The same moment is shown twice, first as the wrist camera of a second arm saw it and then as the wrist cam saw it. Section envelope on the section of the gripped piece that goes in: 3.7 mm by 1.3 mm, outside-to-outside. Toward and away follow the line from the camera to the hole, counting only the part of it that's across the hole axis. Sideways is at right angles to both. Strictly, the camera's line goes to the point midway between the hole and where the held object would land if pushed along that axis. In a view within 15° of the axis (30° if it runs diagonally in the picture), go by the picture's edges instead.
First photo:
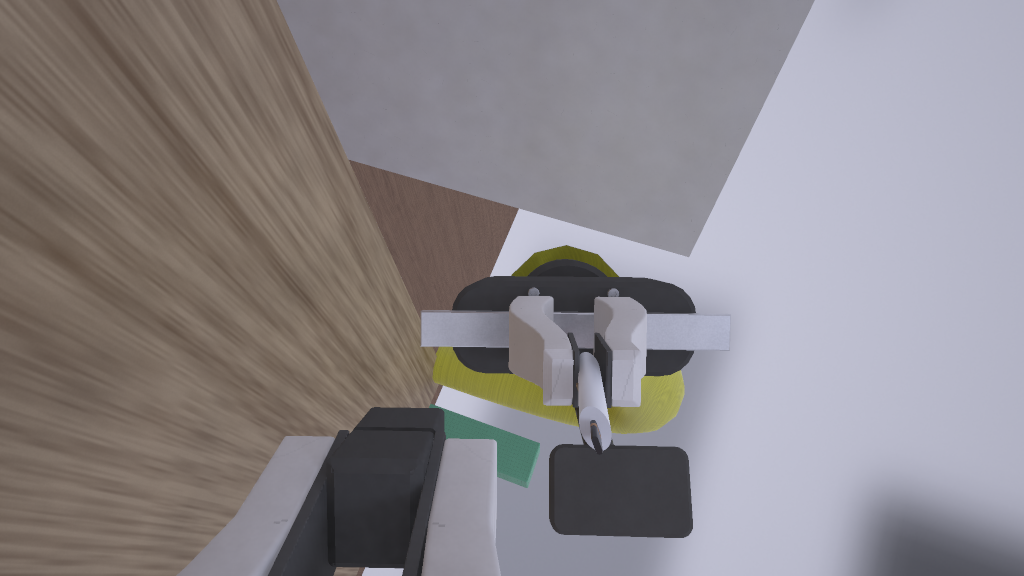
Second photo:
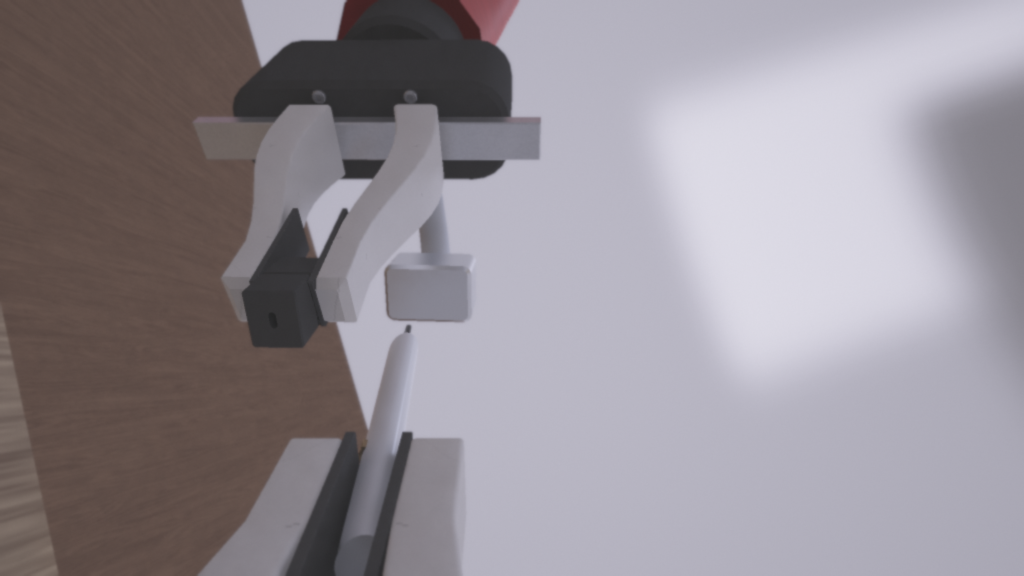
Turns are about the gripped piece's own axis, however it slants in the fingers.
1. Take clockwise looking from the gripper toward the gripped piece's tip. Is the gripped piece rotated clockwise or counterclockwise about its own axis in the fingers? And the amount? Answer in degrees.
21.1 deg clockwise
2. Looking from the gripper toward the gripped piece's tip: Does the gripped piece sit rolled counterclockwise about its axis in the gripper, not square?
No
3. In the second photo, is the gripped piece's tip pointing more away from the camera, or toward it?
Away
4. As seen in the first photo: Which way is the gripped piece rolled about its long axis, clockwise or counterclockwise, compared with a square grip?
Counterclockwise
